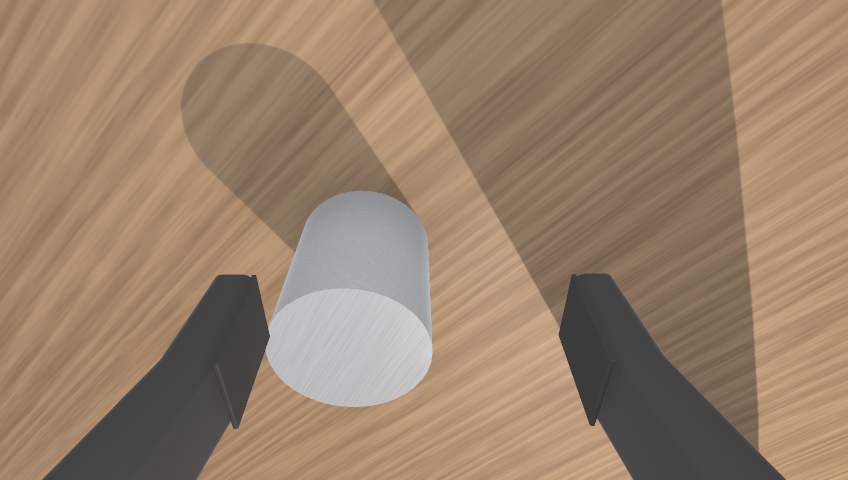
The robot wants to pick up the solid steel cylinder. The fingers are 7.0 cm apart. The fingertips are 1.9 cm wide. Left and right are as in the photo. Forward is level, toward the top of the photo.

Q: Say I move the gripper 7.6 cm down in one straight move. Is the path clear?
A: Yes.

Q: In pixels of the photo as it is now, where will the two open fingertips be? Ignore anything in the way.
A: [318, 167] and [510, 167]
